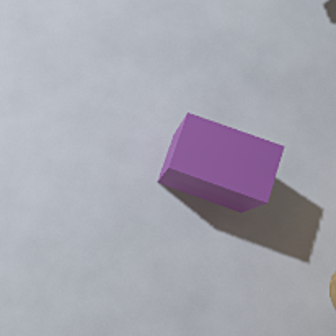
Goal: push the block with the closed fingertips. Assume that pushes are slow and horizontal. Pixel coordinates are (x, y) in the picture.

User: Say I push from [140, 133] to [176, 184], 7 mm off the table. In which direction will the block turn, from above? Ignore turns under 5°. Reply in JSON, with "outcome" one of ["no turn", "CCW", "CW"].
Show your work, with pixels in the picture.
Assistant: In the picture, it goes mostly down.
The center of mass is at [216, 165]. Projected to the push's height, it's at [209, 171].
The push's line passes left of the center of mass.
Pushing down, left of the center of mass, turns it counterclockwise.
Answer: {"outcome": "CCW"}
